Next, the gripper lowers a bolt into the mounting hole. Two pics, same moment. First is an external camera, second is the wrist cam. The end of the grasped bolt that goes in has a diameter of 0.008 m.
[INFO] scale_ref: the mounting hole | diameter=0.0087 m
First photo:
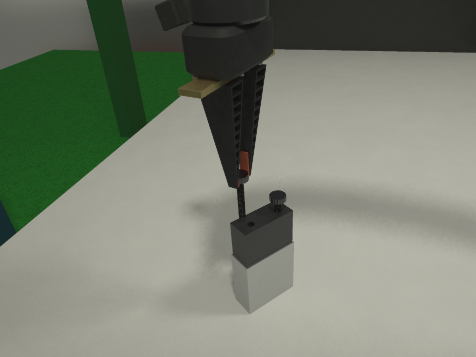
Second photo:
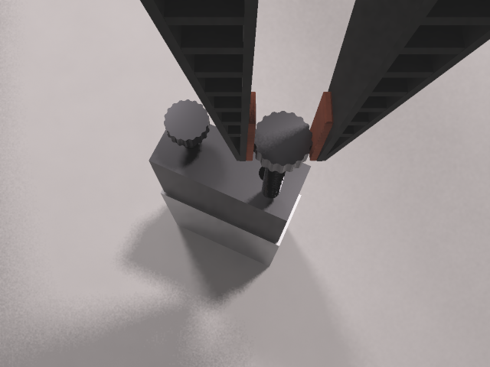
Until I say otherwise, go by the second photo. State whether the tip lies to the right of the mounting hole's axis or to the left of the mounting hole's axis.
Right
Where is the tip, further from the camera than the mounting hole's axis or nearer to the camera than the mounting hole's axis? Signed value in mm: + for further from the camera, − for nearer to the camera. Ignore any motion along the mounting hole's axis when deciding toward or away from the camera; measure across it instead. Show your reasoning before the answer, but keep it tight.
The second photo: tip at [270, 190], mounting hole at [268, 173]
The first photo: tip at [242, 217], mounting hole at [250, 224]
Let g be the gap along the axis, d the offset away from the second photo's camera, and s the offset to the right in the second photo
s ≈ 2.6 mm
In the second photo it looks -7.1 mm out along the axis: 0.34 g + 0.94 d - 0.02 s = -7.1
In the first photo it looks 8.4 mm out along the axis: 0.77 g - 0.43 d - 0.46 s = 8.4
Solving: g = 6.9 mm, d = -10.0 mm
Answer: -10.0
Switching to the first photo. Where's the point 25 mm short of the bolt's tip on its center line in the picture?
[241, 198]
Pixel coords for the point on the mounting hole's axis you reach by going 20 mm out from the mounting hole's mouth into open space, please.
[250, 209]
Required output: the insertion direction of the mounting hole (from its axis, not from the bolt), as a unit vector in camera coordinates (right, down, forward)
[0.06, 0.84, 0.54]
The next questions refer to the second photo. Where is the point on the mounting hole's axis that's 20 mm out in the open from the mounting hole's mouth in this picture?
[271, 157]
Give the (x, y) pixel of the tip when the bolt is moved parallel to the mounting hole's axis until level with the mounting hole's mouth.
[269, 194]
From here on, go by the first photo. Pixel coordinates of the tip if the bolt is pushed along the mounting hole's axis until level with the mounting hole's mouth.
[242, 221]
